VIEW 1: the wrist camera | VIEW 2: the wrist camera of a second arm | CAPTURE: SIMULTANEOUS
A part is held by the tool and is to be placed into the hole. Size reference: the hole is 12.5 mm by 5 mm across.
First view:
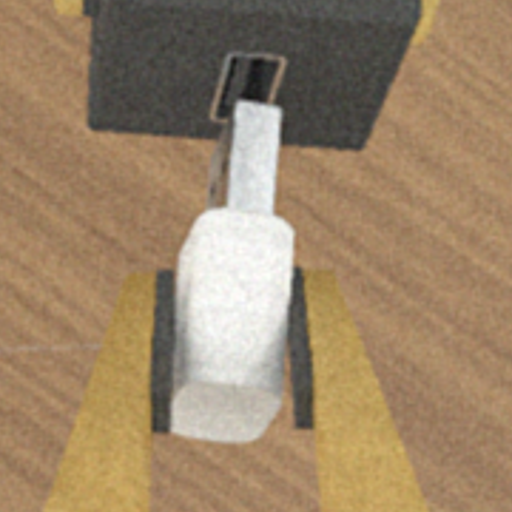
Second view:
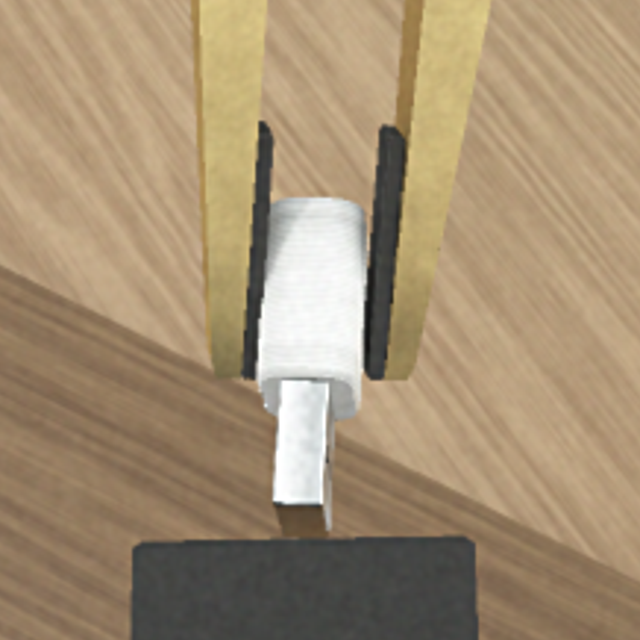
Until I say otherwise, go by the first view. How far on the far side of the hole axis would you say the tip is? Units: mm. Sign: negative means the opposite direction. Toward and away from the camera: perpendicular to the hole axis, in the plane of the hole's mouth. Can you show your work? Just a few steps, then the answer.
The first view: tip at (245, 131), hole at (246, 89)
The second view: tip at (301, 522), hole at (300, 572)
Let g be the gap along the axis, d the offset away from the first view's camera, and s the offset to the right in the first view
s ≈ -0.2 mm
In the first view it looks 4.1 mm out along the axis: 0.86 g + 0.51 d = 4.1
In the second view it looks 4.6 mm out along the axis: 0.98 g - 0.2 d + 0.03 s = 4.6
Solving: g = 4.7 mm, d = 0.1 mm
So: 0.1
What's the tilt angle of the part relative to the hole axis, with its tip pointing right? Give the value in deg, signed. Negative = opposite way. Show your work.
Tip at (245, 131)
20 mm back along its center line: (229, 319)
If it were straight, that would be at (245, 318)
The difference has a component of 16.4 px left
At about 10.77 px/mm, that's 16.4 / 10.77 = 1.5 mm
Its rear end leans asin(1.5 / 20) = 4° that way, so its tip points right
So: 4
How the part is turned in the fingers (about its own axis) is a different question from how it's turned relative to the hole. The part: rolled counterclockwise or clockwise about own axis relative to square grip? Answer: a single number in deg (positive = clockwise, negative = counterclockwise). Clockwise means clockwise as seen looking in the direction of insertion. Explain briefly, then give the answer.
Across its tip, its midline runs from (223, 127) to (267, 134)
Square in the fingers, that would run from (222, 129) to (268, 132)
So it's rolled about 13° clockwise
So: 13
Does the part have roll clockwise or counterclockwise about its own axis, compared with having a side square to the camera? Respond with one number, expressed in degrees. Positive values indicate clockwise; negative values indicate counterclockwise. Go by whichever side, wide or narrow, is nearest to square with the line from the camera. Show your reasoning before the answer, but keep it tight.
Across its tip, its midline runs from (223, 127) to (267, 134)
Square to the camera, that would run from (222, 129) to (268, 133)
So it's rolled about 10° clockwise
So: 10
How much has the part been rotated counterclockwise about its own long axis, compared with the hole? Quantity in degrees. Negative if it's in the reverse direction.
-4
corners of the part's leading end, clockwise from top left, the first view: (236, 98), (282, 106), (254, 162), (210, 154)
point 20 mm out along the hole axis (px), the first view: (247, 272)
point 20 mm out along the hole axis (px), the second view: (297, 363)
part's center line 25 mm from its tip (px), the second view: (316, 269)
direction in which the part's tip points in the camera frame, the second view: [-0.06, 0.96, -0.27]
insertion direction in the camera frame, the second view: [0.02, 0.97, -0.25]
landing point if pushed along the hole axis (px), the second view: (302, 572)
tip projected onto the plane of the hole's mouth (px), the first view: (245, 89)
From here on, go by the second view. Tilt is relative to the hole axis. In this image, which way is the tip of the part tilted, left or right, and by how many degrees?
Left, 4 degrees
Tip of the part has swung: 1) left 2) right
1
